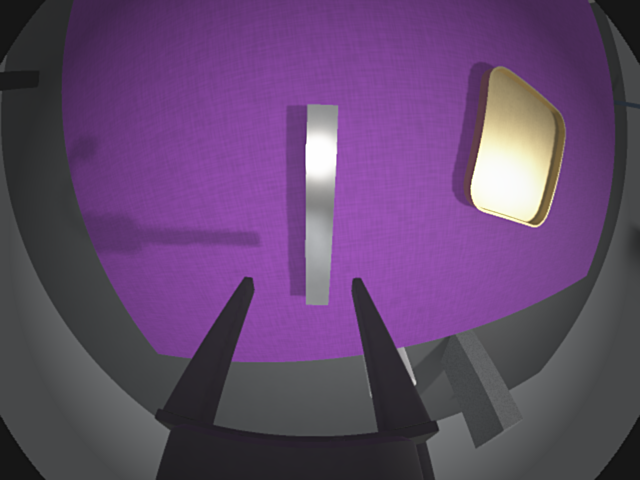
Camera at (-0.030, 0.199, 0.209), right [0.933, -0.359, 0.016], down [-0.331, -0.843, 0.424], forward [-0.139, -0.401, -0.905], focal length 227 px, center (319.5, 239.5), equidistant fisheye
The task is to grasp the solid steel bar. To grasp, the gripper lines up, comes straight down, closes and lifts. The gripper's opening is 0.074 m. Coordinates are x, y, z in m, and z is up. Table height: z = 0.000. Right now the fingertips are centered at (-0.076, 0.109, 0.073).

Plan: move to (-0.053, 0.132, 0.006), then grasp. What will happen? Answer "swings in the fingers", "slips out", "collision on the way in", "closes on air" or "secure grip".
secure grip

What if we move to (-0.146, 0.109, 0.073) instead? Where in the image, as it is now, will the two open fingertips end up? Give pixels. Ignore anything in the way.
(191, 303) and (269, 309)

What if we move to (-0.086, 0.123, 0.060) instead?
(238, 263) and (332, 265)
